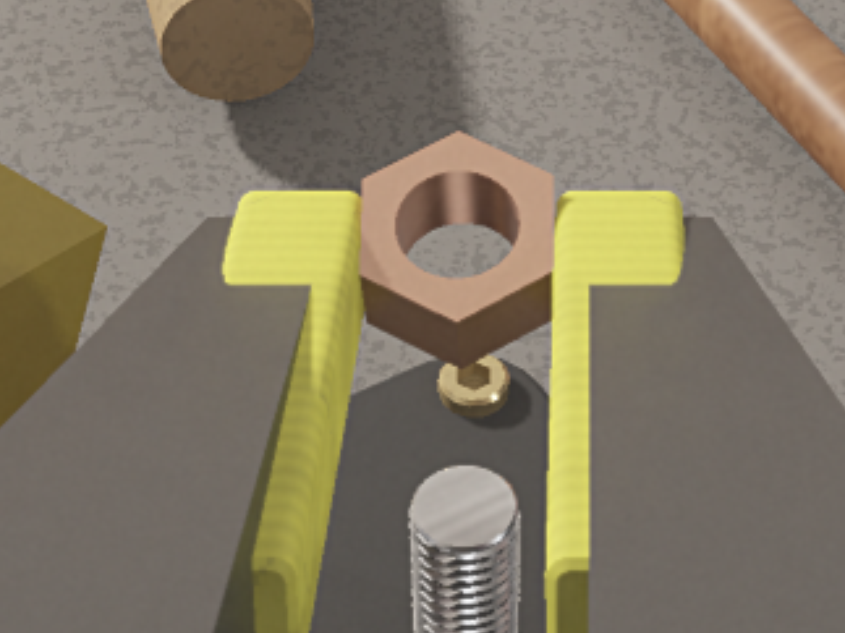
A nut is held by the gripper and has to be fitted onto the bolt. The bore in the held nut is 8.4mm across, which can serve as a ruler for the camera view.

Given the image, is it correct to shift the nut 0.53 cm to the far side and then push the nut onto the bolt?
No. That move goes the wrong way. Tilt the nut's rear end 13° to the far side, pivoting on its leading end. Move the nut 0.53 cm to the near side. Then slide it straight on.
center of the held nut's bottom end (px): (461, 275)
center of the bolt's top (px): (464, 505)
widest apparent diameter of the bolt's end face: 107 px
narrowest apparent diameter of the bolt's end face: 85 px
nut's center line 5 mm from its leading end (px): (458, 237)
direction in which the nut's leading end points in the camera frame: [0.00, 0.62, 0.79]
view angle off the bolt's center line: 38°

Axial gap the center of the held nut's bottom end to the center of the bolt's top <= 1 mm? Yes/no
no
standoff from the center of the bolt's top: 1.82 cm
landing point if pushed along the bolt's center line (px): (463, 448)
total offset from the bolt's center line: 0.53 cm
